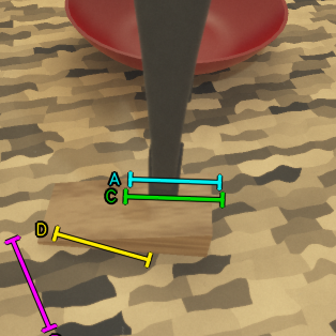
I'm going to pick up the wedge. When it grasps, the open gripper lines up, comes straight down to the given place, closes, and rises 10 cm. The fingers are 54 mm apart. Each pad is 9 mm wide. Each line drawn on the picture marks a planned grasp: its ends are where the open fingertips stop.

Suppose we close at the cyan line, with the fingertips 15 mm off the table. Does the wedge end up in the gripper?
No
